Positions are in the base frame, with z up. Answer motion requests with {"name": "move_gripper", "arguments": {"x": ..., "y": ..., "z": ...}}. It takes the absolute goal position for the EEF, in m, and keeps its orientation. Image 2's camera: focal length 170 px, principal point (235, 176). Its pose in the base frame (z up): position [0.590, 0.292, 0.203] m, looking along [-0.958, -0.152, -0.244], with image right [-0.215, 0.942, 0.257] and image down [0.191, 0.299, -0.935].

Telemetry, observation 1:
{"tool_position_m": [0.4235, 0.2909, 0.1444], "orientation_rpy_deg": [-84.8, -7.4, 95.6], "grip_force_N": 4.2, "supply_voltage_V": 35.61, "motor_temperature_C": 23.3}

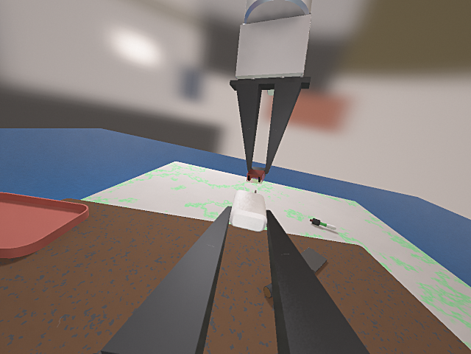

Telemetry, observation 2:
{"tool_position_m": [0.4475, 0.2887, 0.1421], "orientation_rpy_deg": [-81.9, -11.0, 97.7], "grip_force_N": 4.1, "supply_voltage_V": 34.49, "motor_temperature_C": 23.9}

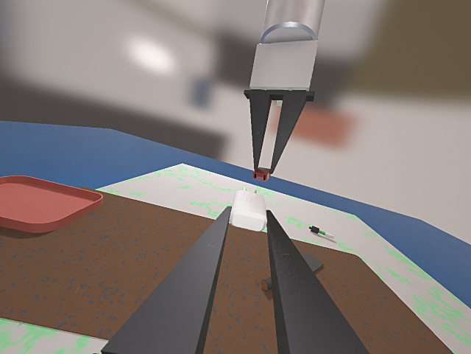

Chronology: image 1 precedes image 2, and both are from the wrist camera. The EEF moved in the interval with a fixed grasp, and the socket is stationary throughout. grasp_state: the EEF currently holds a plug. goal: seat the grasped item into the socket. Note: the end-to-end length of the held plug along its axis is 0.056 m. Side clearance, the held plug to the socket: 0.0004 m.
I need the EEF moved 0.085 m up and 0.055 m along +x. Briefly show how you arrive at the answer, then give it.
Now at [0.4475, 0.2887, 0.1421]
Move by [0.0550, 0.0000, 0.0850]
x: 0.4475 + 0.0550 = 0.5025
y: 0.2887 + 0.0000 = 0.2887
z: 0.1421 + 0.0850 = 0.2271
Answer: {"name": "move_gripper", "arguments": {"x": 0.5025, "y": 0.2887, "z": 0.2271}}

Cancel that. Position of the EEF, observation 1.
[0.4235, 0.2909, 0.1444]
